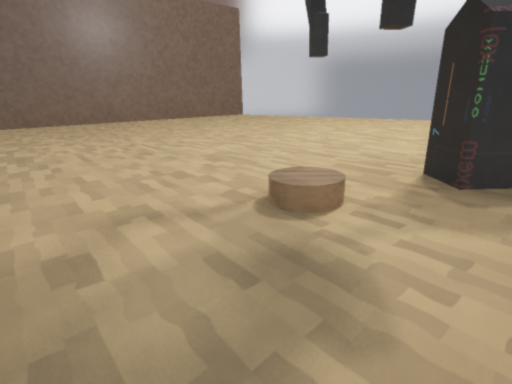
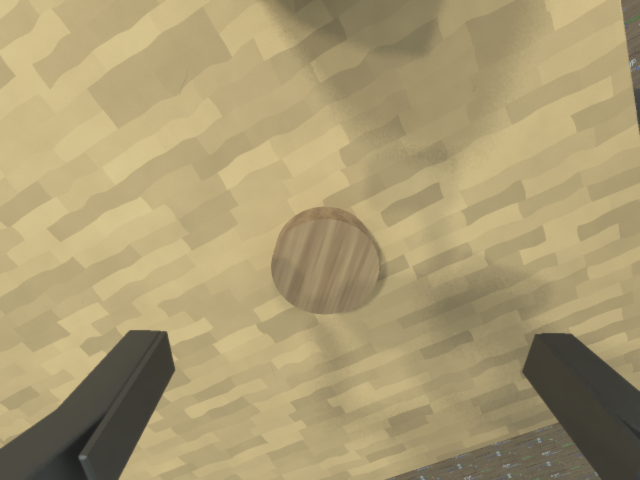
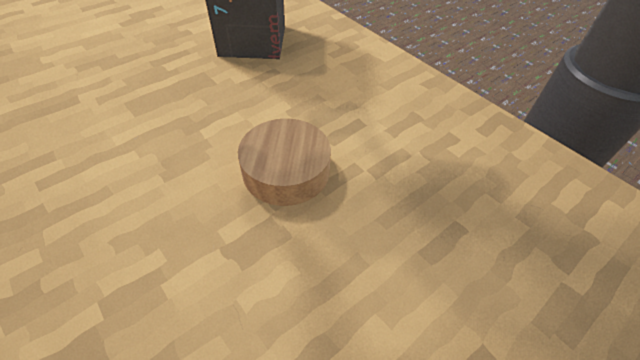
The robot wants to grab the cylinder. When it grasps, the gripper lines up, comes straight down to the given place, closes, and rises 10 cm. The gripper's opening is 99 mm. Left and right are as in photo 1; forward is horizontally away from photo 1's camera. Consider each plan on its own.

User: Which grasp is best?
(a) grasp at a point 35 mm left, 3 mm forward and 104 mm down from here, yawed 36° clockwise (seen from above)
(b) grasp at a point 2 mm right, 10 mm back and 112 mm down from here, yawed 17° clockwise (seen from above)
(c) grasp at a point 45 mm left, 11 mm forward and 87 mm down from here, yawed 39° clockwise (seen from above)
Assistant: (a)

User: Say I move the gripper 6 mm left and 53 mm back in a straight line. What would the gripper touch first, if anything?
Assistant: Nothing

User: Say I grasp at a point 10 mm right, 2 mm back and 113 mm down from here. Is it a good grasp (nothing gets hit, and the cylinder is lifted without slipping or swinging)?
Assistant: No

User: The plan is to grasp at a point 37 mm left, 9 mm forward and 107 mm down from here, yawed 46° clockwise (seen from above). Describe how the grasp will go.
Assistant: It's held firmly, and lifts cleanly.

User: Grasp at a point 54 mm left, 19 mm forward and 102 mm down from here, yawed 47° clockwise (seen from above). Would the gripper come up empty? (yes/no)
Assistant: yes

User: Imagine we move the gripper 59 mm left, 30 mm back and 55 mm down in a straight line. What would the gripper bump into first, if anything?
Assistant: Nothing

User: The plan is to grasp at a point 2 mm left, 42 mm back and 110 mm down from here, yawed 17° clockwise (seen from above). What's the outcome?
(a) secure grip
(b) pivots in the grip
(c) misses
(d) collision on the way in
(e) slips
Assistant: d

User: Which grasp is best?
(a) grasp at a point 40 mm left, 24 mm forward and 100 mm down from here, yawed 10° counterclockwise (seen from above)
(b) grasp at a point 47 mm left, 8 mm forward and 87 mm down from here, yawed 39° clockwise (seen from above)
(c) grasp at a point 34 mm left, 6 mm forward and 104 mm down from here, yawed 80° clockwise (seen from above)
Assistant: (c)

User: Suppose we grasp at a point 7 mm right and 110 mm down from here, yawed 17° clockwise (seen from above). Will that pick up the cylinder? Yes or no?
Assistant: No

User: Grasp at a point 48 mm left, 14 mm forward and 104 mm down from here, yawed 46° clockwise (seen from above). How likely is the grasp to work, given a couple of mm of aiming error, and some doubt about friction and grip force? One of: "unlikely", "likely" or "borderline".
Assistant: borderline
